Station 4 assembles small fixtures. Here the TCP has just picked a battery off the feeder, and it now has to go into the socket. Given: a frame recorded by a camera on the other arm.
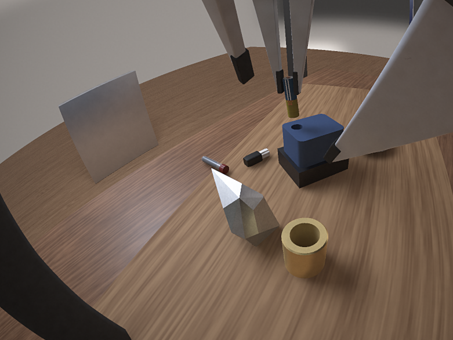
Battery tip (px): [293, 115]
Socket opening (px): [296, 126]
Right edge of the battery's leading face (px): [299, 115]
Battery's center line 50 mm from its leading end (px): [288, 77]
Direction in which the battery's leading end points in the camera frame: [0.15, 0.85, 0.51]
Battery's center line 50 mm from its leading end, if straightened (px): [291, 77]
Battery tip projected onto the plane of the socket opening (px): [294, 127]
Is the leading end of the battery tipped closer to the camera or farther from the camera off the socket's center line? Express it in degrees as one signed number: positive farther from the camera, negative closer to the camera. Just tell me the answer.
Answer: -2
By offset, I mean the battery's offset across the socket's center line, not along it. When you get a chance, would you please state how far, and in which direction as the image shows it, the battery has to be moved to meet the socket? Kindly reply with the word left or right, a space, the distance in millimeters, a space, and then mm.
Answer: right 3.3 mm
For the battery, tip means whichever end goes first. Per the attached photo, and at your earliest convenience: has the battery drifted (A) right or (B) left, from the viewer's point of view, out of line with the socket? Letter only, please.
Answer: B
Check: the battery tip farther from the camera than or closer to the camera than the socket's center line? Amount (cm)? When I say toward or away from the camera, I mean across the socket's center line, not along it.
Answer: Hard to tell from this view: probably between 0.50 cm closer and 0.70 cm farther. A closer look or another angle would help.
